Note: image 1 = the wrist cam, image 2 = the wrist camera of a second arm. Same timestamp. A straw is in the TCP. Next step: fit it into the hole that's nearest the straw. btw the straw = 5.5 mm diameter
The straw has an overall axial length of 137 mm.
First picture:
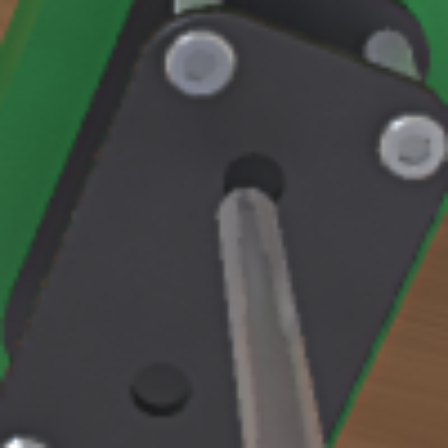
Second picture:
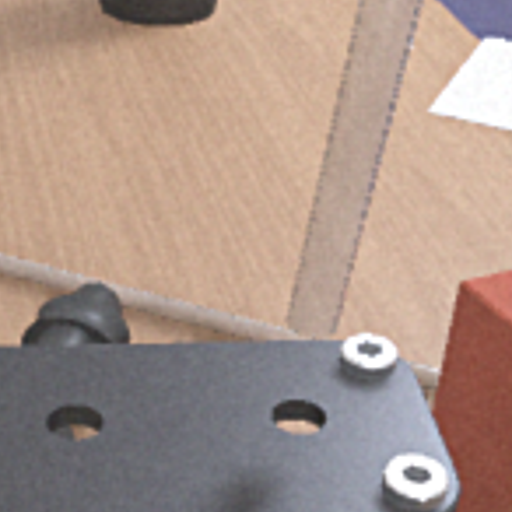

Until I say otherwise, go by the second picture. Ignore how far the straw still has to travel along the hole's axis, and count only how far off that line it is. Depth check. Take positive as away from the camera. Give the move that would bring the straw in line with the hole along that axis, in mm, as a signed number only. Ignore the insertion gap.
-1.3
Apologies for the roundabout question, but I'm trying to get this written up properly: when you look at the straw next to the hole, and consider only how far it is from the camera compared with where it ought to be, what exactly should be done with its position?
Move it closer to the camera
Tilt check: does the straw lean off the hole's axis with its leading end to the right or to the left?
Left
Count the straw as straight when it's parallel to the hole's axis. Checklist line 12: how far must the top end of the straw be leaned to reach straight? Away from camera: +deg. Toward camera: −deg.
-3.1°
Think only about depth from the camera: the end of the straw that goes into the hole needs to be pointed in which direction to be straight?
Away from the camera
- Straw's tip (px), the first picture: (247, 216)
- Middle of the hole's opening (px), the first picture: (253, 182)
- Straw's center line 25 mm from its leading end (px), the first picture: (259, 293)
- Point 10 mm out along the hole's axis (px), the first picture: (256, 219)
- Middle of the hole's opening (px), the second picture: (299, 416)
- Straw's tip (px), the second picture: (311, 325)
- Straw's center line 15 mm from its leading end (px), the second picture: (343, 195)
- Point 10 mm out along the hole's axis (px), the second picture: (308, 341)
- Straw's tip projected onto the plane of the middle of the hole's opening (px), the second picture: (300, 409)
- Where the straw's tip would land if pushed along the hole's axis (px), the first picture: (244, 175)
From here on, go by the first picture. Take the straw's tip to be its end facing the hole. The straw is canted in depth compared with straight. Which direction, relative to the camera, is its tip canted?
Away from the camera
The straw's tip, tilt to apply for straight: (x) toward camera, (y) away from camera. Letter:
x
